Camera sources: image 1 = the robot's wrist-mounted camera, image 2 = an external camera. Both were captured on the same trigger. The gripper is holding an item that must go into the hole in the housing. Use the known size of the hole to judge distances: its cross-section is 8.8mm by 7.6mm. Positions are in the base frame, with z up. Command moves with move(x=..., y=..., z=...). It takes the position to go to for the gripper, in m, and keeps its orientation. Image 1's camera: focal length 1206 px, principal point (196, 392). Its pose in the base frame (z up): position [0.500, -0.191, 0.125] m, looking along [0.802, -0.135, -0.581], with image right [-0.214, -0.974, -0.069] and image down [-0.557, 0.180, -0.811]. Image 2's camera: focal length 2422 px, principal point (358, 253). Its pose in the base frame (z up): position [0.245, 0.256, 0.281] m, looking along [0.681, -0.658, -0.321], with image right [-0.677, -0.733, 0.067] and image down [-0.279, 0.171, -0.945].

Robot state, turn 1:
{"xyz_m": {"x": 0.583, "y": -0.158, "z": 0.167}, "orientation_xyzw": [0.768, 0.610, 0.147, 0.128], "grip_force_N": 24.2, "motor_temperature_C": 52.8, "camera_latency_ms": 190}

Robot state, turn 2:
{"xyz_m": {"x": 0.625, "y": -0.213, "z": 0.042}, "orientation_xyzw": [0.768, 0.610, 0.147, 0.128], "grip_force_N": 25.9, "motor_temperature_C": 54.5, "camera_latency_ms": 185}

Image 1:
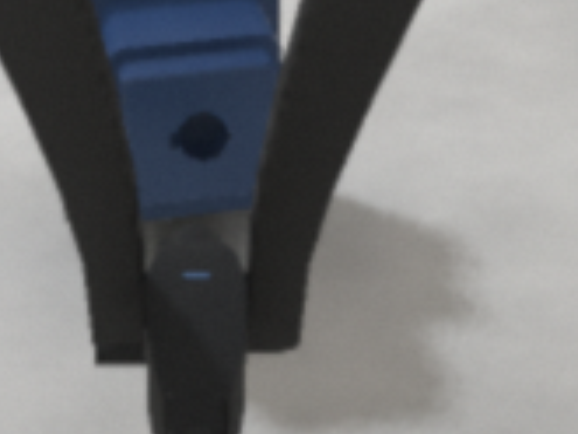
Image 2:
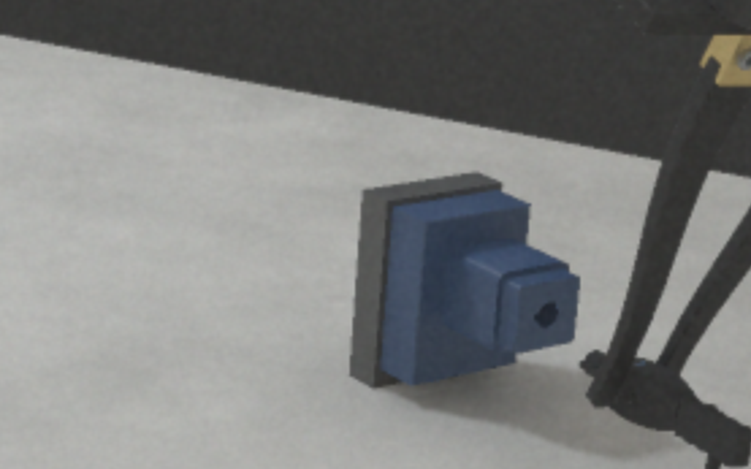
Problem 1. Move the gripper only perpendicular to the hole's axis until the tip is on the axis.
move(x=0.625, y=-0.217, z=0.047)
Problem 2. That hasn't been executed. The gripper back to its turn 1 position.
move(x=0.583, y=-0.158, z=0.167)
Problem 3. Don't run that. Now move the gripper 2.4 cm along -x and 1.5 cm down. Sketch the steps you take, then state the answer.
Now at {"x": 0.625, "y": -0.213, "z": 0.042}
Move by {"x": -0.024, "y": 0.000, "z": -0.015}
x: 0.625 - 0.024 = 0.601
y: -0.213 + 0.000 = -0.213
z: 0.042 - 0.015 = 0.027
Answer: move(x=0.601, y=-0.213, z=0.027)
